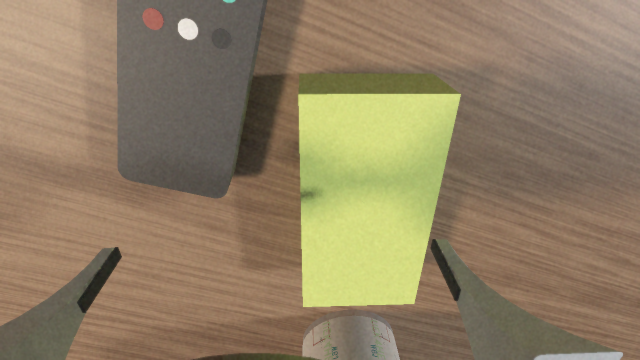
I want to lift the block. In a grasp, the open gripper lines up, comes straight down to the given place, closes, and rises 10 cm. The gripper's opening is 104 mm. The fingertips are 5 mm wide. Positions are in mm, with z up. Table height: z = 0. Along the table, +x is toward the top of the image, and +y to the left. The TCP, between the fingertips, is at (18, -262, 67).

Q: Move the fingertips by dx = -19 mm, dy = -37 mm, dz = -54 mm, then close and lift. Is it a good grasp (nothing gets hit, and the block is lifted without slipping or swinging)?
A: Yes.

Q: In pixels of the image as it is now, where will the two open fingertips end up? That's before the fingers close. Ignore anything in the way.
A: (257, 202) and (462, 198)

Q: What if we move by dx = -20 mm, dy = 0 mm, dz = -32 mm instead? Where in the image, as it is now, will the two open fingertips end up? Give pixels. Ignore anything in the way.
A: (167, 235) and (401, 229)

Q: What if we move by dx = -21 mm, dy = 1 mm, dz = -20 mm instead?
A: (154, 257) and (405, 250)

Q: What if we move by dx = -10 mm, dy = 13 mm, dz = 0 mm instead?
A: (90, 275) and (390, 267)

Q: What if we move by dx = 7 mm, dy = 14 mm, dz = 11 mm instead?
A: (44, 260) and (399, 251)

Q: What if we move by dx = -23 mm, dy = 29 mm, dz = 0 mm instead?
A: (57, 301) and (344, 292)

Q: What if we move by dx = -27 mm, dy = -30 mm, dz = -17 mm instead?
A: (233, 270) and (477, 263)

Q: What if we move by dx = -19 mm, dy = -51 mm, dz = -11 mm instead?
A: (279, 264) and (539, 257)
